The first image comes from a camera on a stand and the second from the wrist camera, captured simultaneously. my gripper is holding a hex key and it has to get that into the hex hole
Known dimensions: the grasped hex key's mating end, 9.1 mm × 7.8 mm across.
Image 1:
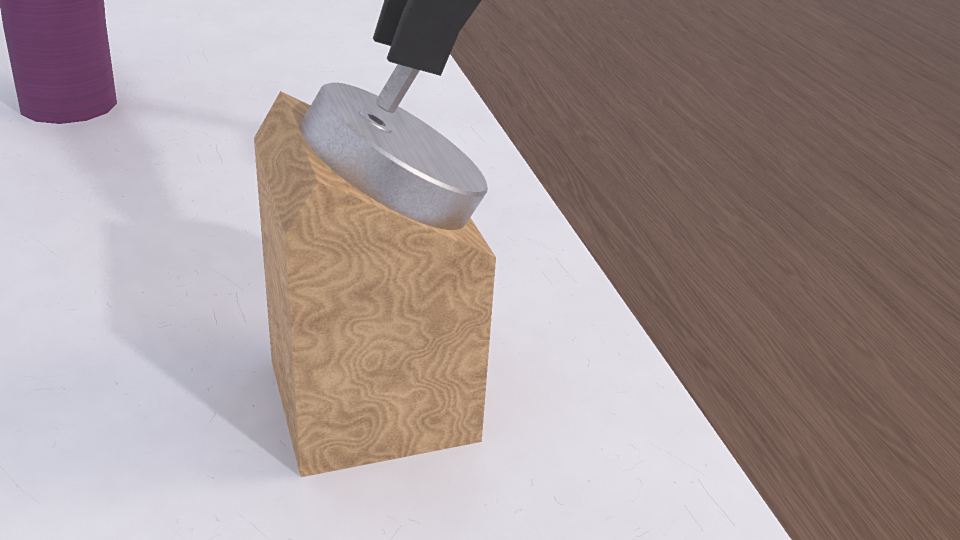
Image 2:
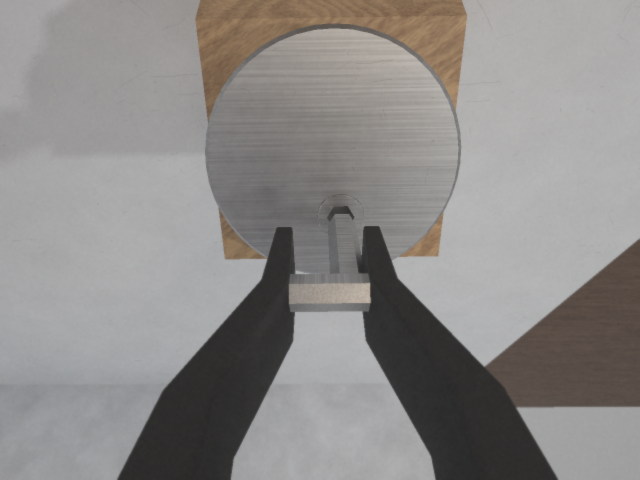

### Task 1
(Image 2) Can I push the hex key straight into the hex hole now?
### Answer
Yes. It's lined up and straight, so push it straight in.
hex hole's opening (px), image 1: (376, 120)
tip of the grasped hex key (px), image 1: (384, 107)
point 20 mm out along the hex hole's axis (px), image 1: (401, 79)
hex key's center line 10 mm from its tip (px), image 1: (396, 87)
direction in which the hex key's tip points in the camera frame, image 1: [-0.54, 0.79, 0.31]
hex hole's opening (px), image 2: (340, 217)
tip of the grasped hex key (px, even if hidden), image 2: (341, 224)
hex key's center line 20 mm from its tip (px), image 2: (344, 252)
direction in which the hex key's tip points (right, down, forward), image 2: [0.00, -0.43, 0.90]
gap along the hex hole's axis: 6 mm
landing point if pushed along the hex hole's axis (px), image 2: (340, 217)
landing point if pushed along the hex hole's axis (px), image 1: (376, 120)
